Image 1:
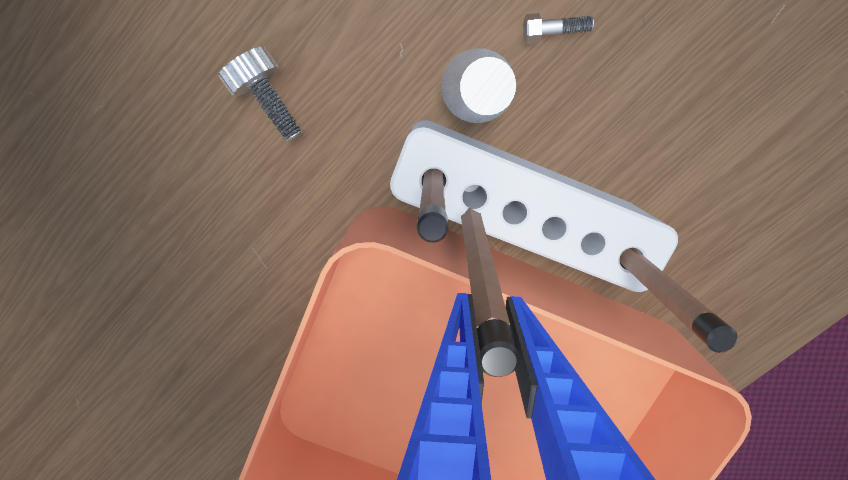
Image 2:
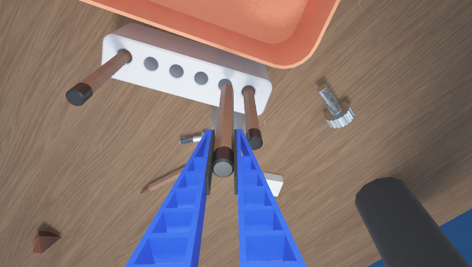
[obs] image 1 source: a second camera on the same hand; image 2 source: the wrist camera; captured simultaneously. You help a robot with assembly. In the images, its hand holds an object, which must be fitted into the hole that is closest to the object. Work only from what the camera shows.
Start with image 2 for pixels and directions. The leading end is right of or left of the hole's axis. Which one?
right
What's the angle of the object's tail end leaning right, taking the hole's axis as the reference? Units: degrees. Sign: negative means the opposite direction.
0
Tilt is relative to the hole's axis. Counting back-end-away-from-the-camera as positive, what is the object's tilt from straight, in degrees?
-3 degrees
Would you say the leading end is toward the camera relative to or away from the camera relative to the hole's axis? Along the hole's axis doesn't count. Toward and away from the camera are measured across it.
toward
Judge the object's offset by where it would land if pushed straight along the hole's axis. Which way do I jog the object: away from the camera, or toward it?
away
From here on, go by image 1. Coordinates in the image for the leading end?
[469, 208]
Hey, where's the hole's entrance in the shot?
[474, 197]
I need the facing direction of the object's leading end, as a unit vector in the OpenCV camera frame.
[0.02, -0.35, 0.94]
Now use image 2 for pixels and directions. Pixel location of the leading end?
[227, 83]
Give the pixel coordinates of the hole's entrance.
[225, 85]
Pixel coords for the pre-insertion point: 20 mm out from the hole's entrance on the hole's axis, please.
[224, 95]
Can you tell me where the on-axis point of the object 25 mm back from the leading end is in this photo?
[227, 93]
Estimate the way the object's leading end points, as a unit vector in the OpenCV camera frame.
[-0.02, -0.47, 0.88]
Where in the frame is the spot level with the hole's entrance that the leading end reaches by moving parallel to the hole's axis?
[228, 80]
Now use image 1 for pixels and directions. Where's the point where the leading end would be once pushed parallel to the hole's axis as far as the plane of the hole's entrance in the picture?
[468, 206]
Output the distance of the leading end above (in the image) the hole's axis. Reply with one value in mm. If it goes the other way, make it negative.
-4.3
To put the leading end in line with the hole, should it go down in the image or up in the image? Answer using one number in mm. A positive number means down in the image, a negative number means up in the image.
-4.3
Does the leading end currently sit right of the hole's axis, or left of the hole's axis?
left
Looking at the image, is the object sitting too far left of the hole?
Yes
